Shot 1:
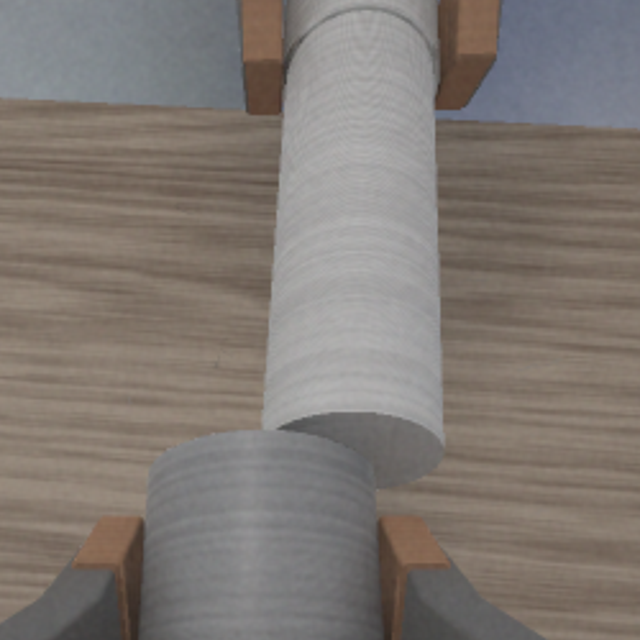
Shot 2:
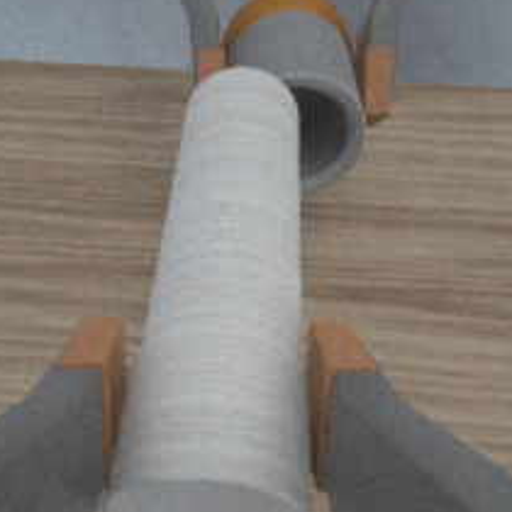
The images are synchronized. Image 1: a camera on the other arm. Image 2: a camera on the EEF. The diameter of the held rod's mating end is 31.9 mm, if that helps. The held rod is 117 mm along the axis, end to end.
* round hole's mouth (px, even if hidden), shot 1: x=261, y=480
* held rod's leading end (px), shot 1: x=350, y=456
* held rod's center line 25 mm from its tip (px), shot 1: x=352, y=336
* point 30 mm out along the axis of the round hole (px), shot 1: x=261, y=343
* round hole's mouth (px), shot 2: x=294, y=141
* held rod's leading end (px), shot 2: x=242, y=120
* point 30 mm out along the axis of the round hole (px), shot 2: x=302, y=208
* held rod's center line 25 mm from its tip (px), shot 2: x=237, y=174
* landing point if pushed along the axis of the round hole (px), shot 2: x=242, y=117
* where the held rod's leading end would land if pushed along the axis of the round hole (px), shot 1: x=350, y=462
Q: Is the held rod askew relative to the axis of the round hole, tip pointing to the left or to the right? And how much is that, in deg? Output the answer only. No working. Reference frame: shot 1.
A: left, 4°
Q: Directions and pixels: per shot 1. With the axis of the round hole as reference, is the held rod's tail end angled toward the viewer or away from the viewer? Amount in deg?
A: 0°
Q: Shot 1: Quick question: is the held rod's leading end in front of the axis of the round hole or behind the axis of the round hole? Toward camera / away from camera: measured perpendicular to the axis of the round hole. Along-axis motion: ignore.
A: in front
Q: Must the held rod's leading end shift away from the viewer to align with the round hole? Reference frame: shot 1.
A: yes
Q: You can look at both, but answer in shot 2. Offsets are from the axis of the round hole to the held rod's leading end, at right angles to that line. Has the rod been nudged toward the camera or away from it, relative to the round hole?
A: Toward it
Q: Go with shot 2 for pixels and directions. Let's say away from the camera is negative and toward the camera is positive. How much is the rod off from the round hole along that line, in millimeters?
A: +9.8 mm
